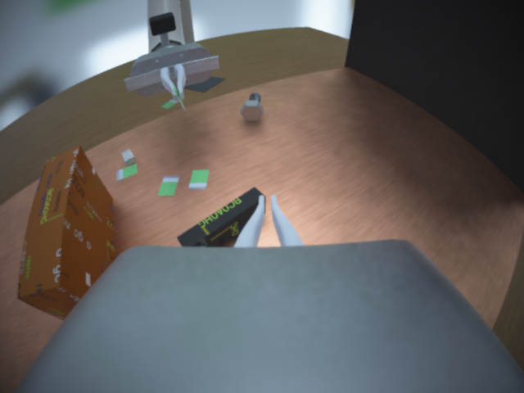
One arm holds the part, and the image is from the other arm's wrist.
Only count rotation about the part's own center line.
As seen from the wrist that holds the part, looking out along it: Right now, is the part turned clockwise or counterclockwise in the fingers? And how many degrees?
Clockwise, 15°
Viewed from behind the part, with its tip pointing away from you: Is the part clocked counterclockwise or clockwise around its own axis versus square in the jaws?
Clockwise
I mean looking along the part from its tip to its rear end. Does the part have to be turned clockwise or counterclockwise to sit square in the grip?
Clockwise
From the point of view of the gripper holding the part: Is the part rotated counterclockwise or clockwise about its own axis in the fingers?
Clockwise
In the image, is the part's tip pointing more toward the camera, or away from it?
Toward
